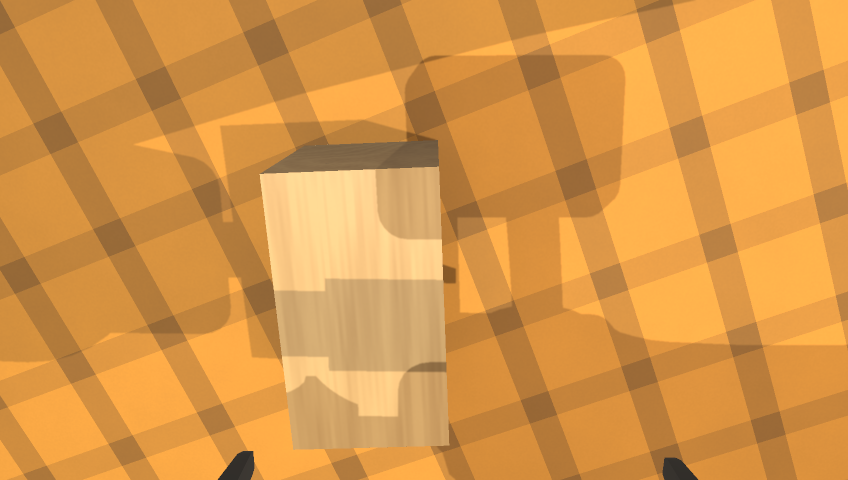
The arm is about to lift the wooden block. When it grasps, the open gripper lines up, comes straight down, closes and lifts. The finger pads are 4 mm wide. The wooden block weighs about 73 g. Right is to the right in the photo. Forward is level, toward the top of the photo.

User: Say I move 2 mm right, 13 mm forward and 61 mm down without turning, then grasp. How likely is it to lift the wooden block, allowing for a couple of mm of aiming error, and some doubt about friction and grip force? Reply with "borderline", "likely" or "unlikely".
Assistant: unlikely

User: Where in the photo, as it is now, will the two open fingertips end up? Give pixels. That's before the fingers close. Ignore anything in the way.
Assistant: (321, 273) and (591, 276)

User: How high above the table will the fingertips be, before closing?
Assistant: 22 mm

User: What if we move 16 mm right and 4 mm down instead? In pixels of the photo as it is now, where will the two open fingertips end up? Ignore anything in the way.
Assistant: (347, 448) and (745, 453)

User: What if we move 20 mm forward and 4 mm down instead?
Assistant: (251, 349) and (668, 354)

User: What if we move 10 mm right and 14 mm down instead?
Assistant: (324, 416) and (689, 421)

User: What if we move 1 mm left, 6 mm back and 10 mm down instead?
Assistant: (265, 452) and (636, 458)

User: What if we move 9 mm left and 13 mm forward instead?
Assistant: (195, 395) and (618, 401)

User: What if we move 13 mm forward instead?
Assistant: (248, 394) and (671, 399)
